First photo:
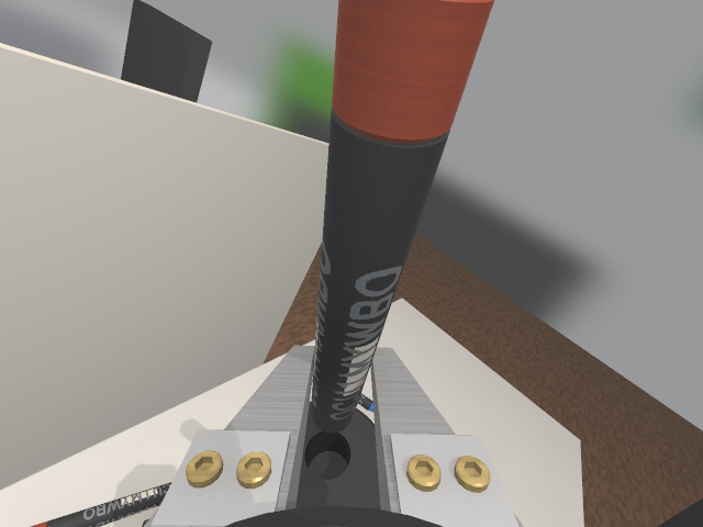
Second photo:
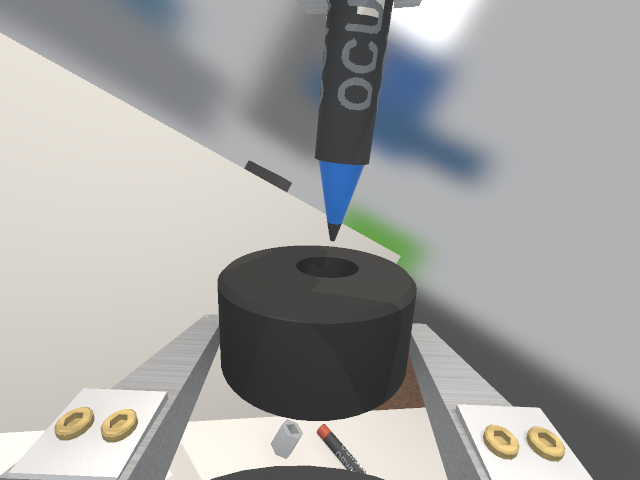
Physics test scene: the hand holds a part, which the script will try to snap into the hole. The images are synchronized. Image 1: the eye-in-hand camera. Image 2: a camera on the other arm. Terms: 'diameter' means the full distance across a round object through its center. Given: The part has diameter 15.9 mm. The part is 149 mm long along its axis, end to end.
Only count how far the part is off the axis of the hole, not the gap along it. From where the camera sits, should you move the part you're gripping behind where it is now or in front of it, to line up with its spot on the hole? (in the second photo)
In front

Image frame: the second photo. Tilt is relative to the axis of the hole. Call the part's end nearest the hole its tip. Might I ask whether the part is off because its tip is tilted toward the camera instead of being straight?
No

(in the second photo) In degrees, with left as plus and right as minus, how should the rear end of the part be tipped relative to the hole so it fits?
+3°

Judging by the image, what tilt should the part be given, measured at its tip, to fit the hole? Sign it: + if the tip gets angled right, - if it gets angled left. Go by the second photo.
3°
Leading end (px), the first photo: (328, 431)
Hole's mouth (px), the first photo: (327, 453)
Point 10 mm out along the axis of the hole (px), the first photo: (327, 444)
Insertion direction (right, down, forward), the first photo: [-0.03, 0.75, 0.66]
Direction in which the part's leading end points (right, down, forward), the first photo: [-0.11, 0.68, 0.73]
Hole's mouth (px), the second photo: (327, 266)
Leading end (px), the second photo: (332, 240)
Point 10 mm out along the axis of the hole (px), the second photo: (329, 234)
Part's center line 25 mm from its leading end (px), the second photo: (341, 160)
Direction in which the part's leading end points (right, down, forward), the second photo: [-0.09, 0.93, 0.36]
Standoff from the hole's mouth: 6.6 mm
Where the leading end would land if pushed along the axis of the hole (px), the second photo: (331, 260)
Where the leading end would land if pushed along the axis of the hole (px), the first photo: (328, 437)

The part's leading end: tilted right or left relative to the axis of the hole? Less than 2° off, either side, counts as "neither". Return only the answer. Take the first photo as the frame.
Left

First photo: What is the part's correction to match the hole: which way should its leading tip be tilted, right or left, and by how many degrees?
Right, 4 degrees
